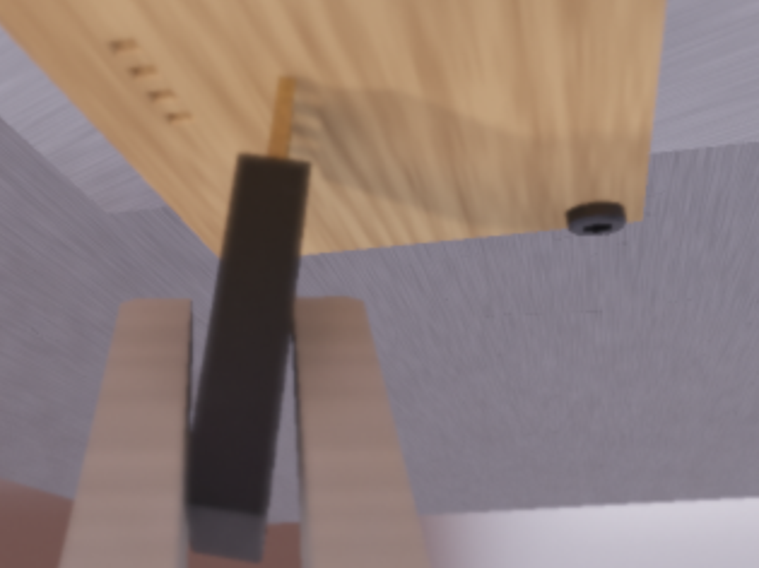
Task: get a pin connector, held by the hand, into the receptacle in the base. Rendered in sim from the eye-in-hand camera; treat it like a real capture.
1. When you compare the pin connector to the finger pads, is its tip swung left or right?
Right
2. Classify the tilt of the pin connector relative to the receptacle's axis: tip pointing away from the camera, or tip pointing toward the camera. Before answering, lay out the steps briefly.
If it were straight, the pin connector would be seen about 67° from end-on
It's seen about 62° from end-on
Its rear end leans 67 - 62 = 5° toward the camera, so its tip points away from the camera
Answer: Away
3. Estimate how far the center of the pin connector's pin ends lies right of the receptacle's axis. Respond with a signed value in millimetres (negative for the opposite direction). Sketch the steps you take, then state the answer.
Tip at (284, 122), receptacle at (153, 85)
Gap along the axis ≈ 0.9 mm
Pushed straight in, it lands at (284, 113)
Its miss has a component of 129.7 px right
Scale that way ≈ 11.01 px/mm
Offset = 129.7 / 11.01 = 11.8 mm
Answer: 11.8
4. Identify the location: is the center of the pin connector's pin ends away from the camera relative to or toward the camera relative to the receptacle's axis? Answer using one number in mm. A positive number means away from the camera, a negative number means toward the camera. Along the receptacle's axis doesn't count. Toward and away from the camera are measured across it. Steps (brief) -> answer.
Tip at (284, 122), receptacle at (153, 85)
Gap along the axis ≈ 0.9 mm
Pushed straight in, it lands at (284, 113)
Its miss has a component of 30.2 px away from the camera
Scale that way ≈ 4.61 px/mm
Offset = 30.2 / 4.61 = 6.6 mm
Answer: 6.6
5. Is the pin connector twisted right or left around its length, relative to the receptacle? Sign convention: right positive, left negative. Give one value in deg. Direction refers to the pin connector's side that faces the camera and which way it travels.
15
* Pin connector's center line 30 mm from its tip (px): (235, 458)
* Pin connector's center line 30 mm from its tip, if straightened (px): (299, 468)
